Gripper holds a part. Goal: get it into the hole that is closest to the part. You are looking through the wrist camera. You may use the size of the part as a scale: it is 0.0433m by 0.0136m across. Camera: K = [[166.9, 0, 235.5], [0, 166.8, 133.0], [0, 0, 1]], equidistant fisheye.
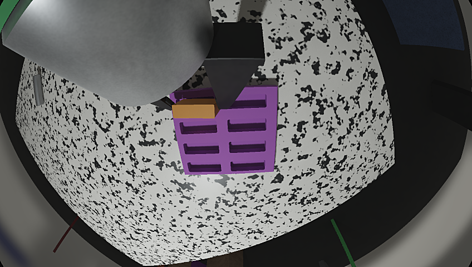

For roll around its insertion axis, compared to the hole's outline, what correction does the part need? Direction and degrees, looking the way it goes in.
Counterclockwise 3°

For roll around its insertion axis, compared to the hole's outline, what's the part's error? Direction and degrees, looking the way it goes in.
Clockwise 3°

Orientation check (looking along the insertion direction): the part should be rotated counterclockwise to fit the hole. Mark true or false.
True

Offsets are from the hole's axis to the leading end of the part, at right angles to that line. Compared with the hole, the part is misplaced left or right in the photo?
Right

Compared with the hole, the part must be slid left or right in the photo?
Left

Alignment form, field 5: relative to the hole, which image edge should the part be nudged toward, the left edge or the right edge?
Left edge

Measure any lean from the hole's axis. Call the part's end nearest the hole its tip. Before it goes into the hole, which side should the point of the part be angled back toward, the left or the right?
It should be angled back toward the left.

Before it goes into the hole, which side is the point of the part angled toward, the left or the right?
It's angled toward the right.

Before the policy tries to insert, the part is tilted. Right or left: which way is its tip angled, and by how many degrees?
Right, 5 degrees
